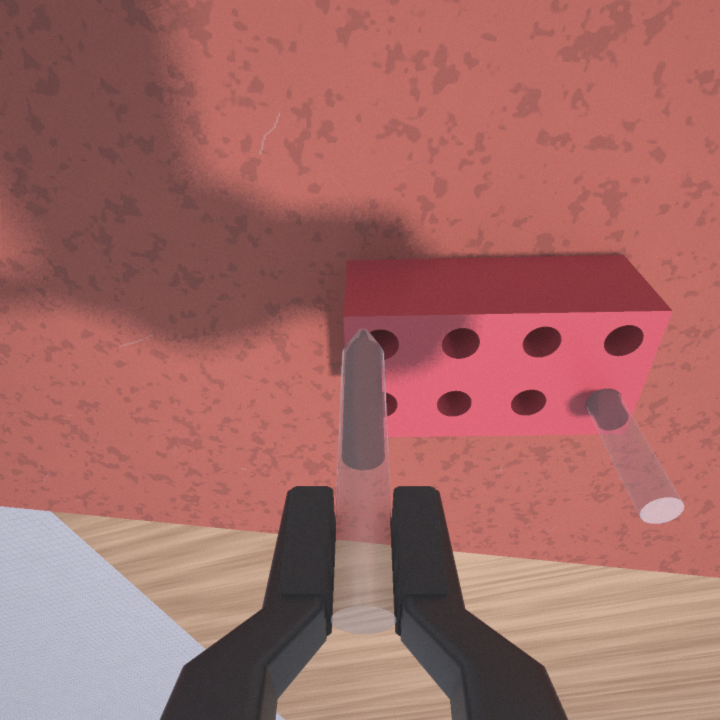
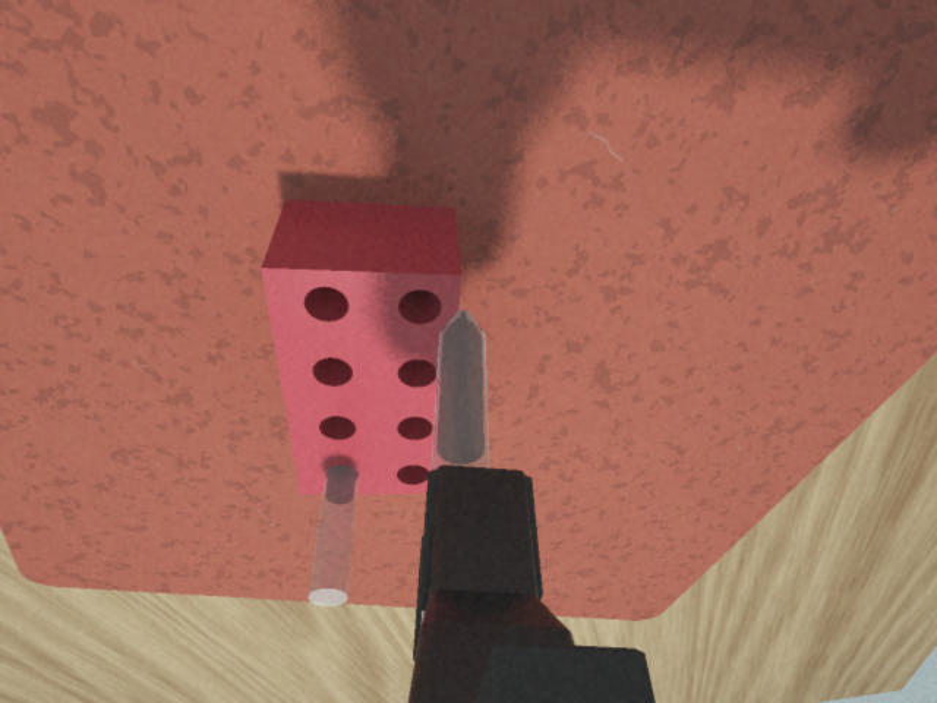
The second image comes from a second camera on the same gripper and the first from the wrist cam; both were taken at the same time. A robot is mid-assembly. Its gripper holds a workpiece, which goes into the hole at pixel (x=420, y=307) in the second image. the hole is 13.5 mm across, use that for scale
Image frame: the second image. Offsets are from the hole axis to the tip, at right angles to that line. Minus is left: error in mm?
12.9 mm

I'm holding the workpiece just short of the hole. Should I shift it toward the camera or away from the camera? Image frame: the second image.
I should shift it away from the camera.

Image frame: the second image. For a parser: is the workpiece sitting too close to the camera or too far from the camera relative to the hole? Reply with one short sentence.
It is too close to the camera.

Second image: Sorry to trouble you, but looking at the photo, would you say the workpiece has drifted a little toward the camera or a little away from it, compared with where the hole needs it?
toward

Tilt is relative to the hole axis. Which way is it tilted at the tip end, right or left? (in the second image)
right
